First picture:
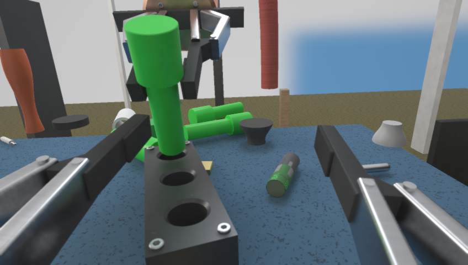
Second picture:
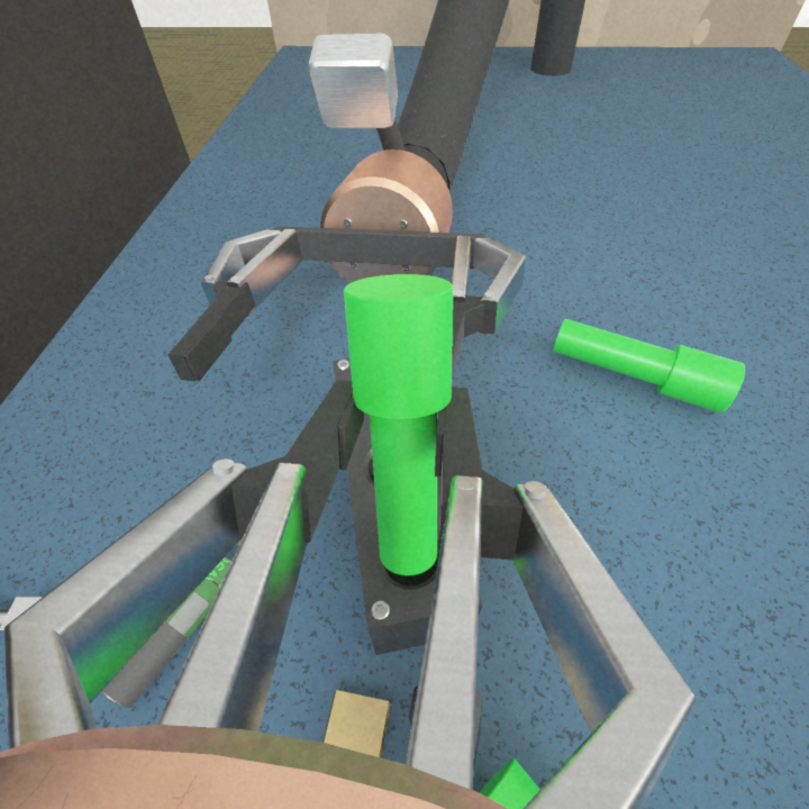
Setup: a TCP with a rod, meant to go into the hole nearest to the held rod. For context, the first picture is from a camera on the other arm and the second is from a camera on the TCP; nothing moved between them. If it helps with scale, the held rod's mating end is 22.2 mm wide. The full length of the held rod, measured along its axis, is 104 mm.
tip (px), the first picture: (172, 146)
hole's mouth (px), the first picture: (172, 153)
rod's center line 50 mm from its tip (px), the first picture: (164, 98)
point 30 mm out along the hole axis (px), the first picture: (168, 120)
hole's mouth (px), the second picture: (410, 555)
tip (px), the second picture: (408, 552)
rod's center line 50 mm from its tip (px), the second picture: (404, 444)
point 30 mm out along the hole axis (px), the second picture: (409, 524)
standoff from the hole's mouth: 7 mm
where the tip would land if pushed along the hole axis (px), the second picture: (408, 559)
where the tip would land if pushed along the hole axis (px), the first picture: (173, 153)

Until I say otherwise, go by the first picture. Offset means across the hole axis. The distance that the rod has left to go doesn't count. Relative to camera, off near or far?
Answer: Far

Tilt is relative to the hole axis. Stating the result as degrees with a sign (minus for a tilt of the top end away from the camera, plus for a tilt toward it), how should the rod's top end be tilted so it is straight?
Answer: -24°
